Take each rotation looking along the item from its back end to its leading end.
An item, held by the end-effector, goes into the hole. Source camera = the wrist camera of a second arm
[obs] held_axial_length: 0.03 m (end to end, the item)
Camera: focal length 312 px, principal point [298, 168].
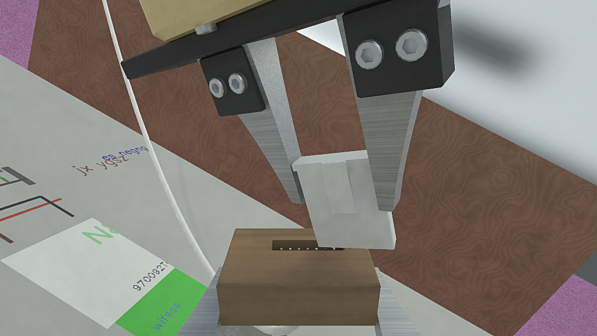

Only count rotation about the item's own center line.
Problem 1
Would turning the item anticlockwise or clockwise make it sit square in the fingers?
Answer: Clockwise
